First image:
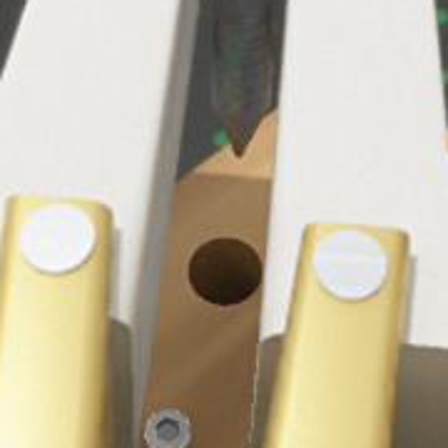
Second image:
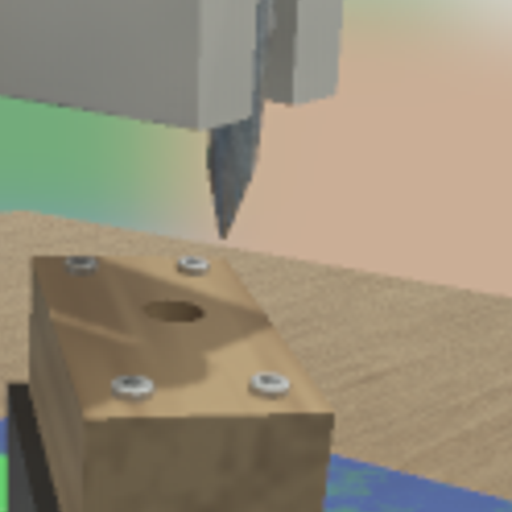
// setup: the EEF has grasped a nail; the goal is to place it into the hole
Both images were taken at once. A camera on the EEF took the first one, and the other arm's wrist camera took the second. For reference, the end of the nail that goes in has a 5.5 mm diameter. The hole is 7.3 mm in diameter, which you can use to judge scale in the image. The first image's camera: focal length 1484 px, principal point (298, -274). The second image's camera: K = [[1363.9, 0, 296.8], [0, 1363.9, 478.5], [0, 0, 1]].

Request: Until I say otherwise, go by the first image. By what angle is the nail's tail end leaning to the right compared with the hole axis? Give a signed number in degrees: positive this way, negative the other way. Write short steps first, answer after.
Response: Leading end at (239, 154)
20 mm back along its center line: (244, 14)
If it were straight, that would be at (246, 20)
The difference has a component of 2.0 px to the left
At about 11.29 px/mm, that's 2.0 / 11.29 = 0.2 mm
Its tail end leans asin(0.2 / 20) = 1° that way, so its leading end points to the right
Final answer: -1

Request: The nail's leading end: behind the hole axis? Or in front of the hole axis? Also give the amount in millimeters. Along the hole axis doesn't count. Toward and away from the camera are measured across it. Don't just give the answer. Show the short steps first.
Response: The first image: leading end at (239, 154), hole at (225, 270)
The second image: leading end at (222, 237), hole at (173, 311)
Let g be the gap along the axis, d the offset away from the first image's camera, and s the offset to the right in the first image
s ≈ 0.8 mm
In the first image it looks 10.6 mm out along the axis: 0.51 g + 0.86 d = 10.6
In the second image it looks 8.5 mm out along the axis: 0.94 g - 0.18 d - 0.29 s = 8.5
Solving: g = 10.5 mm, d = 6.1 mm
Final answer: 6.1 mm behind

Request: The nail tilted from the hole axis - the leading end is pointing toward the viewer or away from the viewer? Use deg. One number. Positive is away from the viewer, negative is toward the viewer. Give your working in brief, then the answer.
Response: Leading end at (239, 154)
20 mm back along its center line: (244, 14)
If it were straight, that would be at (246, 20)
The difference has a component of 6.7 px away from the viewer
At about 8.87 px/mm, that's 6.7 / 8.87 = 0.8 mm
Its tail end leans asin(0.8 / 20) = 2° that way, so its leading end points toward the viewer
Final answer: -2

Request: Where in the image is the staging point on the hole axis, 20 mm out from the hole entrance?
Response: (231, 150)

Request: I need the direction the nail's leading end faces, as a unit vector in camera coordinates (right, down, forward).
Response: [-0.05, 0.80, 0.60]

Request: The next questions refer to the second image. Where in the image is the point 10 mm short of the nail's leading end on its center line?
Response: (233, 147)

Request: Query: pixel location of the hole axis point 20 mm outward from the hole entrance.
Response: (184, 138)

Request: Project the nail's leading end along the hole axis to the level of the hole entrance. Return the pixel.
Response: (216, 326)

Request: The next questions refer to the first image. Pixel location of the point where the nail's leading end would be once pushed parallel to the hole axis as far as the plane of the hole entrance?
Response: (235, 214)
